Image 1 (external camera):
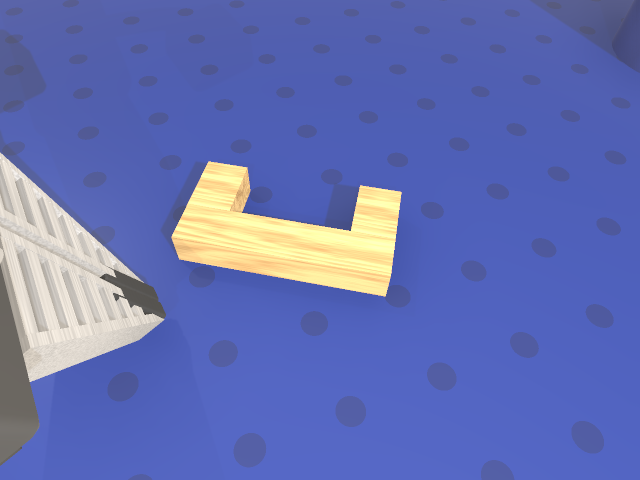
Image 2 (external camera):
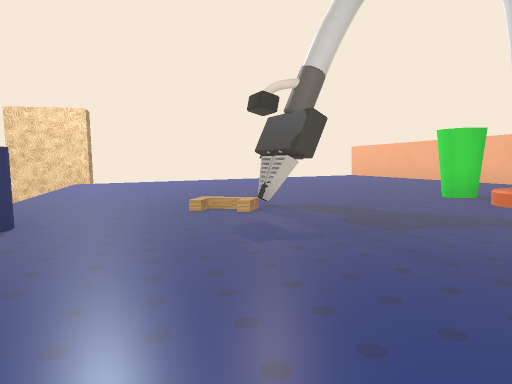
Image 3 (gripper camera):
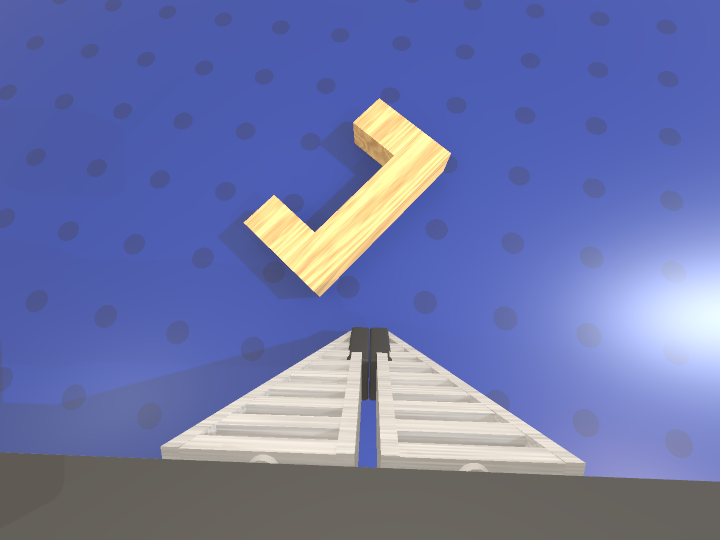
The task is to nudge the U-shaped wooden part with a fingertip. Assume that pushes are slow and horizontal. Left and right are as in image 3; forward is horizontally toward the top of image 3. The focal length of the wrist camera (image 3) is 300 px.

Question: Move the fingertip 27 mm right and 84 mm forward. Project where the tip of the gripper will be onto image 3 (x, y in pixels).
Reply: [427, 156]

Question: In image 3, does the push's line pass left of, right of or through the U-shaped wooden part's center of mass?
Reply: Right of it

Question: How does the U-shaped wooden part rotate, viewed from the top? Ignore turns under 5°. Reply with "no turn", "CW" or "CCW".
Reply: CCW

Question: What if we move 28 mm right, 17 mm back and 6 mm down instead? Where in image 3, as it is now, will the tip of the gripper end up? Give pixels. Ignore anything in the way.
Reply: [439, 388]
